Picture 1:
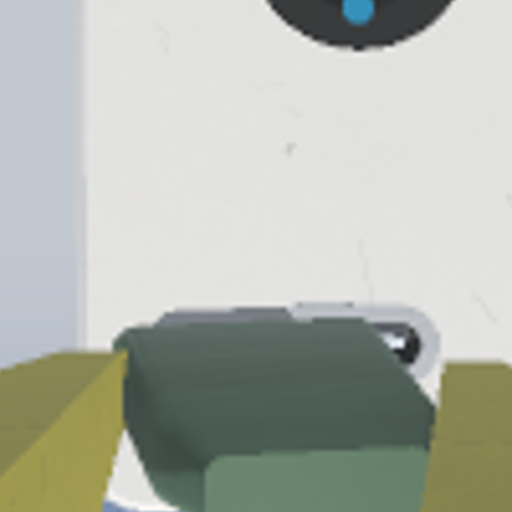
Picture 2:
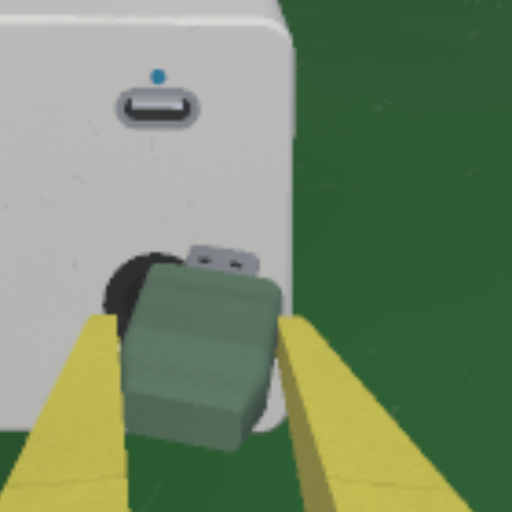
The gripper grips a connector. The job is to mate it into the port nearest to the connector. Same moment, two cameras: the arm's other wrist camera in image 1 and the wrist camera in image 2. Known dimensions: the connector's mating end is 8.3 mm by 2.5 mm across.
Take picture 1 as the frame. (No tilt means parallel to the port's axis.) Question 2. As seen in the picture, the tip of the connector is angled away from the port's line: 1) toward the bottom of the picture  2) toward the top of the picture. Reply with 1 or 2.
2
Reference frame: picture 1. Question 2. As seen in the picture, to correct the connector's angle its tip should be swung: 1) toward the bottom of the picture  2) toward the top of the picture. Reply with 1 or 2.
1
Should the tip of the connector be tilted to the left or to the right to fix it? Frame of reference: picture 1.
The tip should be tilted to the right.
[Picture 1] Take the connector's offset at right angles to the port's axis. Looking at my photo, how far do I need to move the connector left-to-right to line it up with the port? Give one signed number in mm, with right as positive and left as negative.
+6.3 mm
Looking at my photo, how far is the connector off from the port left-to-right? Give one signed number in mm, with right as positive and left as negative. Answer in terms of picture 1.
-6.3 mm
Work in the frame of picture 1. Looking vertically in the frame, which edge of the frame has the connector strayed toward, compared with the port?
The top edge
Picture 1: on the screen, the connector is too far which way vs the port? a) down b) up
b
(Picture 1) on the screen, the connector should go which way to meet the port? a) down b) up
a
